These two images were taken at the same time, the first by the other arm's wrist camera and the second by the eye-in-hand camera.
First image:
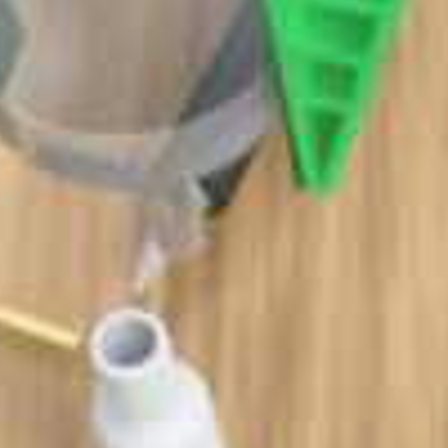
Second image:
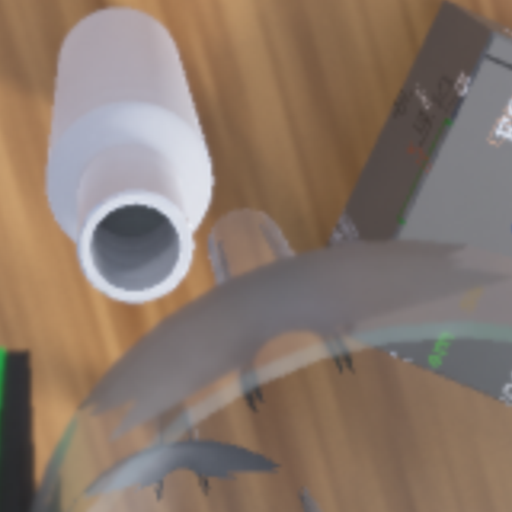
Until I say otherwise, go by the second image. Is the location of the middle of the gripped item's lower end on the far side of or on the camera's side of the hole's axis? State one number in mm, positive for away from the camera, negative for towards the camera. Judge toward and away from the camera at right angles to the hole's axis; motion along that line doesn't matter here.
-6
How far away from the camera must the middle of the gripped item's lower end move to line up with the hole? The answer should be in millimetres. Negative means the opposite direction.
+6
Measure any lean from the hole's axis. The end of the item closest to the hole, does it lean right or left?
It leans left.
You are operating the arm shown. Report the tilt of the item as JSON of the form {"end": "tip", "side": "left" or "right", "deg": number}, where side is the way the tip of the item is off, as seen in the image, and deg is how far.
{"end": "tip", "side": "left", "deg": 2.1}
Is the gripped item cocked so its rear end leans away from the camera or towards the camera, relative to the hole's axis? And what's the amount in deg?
3.5° away
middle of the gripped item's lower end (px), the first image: [180, 243]
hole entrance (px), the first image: [127, 342]
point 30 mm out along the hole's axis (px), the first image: [92, 238]
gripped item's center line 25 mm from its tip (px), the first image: [159, 151]
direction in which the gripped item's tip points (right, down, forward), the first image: [-0.05, 0.36, 0.93]
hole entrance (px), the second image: [135, 247]
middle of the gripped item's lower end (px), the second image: [244, 243]
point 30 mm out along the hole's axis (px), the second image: [146, 368]
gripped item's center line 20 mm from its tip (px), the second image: [285, 345]
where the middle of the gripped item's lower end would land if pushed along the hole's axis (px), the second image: [223, 176]
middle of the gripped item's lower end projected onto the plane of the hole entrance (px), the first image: [198, 314]
